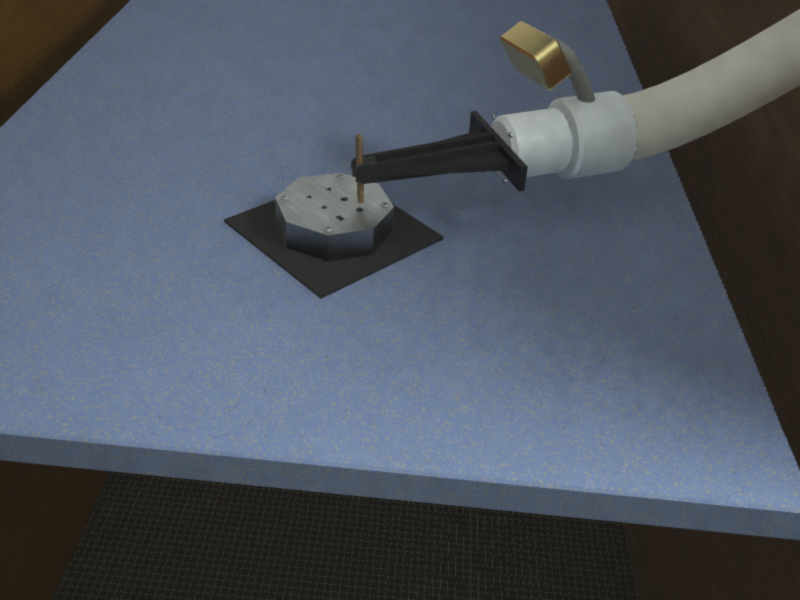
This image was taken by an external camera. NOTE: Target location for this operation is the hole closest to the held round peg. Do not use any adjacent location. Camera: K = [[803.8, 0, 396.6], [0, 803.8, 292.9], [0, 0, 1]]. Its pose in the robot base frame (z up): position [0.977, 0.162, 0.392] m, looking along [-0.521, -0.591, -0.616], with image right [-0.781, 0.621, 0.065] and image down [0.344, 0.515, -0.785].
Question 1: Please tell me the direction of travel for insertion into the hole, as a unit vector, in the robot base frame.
[0.00, 0.00, -1.00]

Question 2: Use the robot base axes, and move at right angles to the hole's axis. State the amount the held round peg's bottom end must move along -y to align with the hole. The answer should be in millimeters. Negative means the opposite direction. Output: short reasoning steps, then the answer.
Move right ≈ -0.7 mm, along [-0.79, 0.61, 0.00]
Move farther from the camera ≈ -4.6 mm, along [-0.61, -0.79, 0.00]
y: -0.7 × 0.61 + -4.6 × -0.79 = 3.2 mm
Answer: -3.2

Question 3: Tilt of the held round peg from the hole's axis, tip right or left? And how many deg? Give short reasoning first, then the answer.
Tip at (360, 202)
50 mm back along its center line: (359, 146)
If it were straight, that would be at (363, 149)
The difference has a component of 4.1 px left
At about 1.25 px/mm, that's 4.1 / 1.25 = 3.3 mm
Its rear end leans asin(3.3 / 50) = 4° that way, so its tip points right
Answer: right, 4°

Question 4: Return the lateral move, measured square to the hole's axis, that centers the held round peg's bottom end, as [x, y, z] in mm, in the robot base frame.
[3.4, 3.3, 0.0]

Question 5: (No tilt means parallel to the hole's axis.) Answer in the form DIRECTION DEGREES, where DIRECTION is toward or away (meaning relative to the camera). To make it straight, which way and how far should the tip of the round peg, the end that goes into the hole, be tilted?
away 5

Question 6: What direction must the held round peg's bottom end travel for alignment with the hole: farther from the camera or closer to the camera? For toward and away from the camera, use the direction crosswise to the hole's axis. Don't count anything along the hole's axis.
closer

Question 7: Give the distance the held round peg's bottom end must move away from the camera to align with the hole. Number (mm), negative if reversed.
-4.6
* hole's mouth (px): (359, 209)
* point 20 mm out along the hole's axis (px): (360, 189)
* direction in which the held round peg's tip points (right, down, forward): [0.00, 0.83, 0.55]
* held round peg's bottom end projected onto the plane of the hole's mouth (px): (360, 206)
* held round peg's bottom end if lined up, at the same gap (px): (359, 205)
